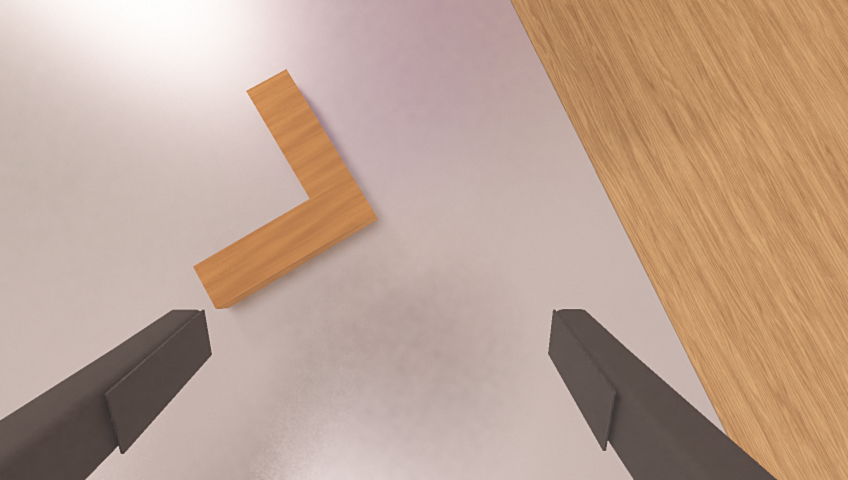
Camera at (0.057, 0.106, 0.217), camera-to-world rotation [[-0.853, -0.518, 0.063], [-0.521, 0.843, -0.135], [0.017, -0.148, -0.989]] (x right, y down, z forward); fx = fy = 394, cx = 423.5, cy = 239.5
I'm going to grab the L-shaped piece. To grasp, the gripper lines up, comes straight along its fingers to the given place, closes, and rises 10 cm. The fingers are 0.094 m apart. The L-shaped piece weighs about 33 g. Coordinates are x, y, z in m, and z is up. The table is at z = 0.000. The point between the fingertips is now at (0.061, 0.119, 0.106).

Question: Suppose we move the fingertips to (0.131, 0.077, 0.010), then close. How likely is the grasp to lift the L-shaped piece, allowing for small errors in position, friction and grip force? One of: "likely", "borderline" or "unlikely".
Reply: borderline

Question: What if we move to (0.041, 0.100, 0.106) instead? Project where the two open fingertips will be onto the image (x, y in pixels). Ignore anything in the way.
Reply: (308, 308) and (644, 308)

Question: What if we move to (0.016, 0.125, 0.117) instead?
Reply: (323, 454) and (713, 452)

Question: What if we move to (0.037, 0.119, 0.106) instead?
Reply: (281, 379) and (626, 378)

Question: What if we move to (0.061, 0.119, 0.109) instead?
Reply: (202, 333) and (553, 332)

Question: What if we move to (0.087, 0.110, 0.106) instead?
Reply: (151, 253) and (484, 254)

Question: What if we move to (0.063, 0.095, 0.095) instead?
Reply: (266, 254) and (568, 255)

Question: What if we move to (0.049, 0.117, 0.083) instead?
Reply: (278, 337) and (559, 337)
